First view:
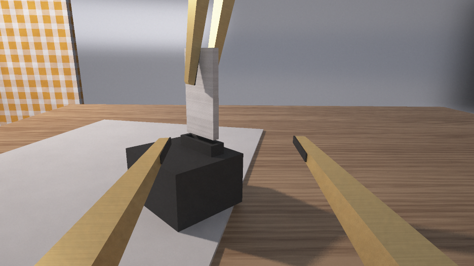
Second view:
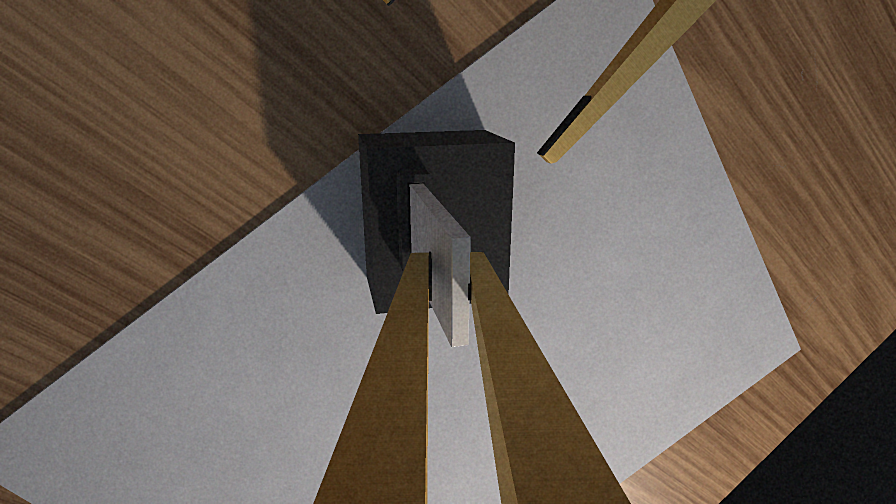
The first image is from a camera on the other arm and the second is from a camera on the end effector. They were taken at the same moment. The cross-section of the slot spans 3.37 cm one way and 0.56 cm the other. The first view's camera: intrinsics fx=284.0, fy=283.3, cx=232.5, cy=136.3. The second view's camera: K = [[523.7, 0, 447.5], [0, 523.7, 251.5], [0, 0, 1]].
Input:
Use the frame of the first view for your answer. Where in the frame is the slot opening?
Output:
[201, 138]

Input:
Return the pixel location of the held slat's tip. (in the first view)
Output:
[202, 135]

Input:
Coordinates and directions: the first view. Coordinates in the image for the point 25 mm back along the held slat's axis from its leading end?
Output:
[201, 103]

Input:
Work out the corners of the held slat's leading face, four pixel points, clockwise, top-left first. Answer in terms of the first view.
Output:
[187, 131], [192, 130], [218, 139], [213, 140]

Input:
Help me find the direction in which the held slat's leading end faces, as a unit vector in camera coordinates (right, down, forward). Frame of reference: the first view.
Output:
[-0.01, 0.96, 0.27]

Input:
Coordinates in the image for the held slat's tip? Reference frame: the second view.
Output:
[417, 225]

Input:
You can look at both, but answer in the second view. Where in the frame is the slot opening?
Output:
[416, 224]

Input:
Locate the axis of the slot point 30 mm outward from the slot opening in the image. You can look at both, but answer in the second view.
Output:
[432, 250]

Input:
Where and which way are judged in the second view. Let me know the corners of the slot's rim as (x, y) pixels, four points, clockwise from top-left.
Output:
[408, 183], [423, 183], [424, 263], [410, 264]

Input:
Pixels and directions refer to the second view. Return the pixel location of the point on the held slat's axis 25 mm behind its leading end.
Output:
[430, 246]

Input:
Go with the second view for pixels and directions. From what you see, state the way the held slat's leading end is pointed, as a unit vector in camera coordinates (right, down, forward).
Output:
[-0.24, -0.34, 0.91]

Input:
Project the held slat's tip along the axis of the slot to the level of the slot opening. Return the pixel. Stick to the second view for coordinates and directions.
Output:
[416, 223]

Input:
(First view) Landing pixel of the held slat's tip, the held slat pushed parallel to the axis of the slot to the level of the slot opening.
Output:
[202, 138]

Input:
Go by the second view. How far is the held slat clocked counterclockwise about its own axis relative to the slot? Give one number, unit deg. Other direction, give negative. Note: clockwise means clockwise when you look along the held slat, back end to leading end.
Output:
0
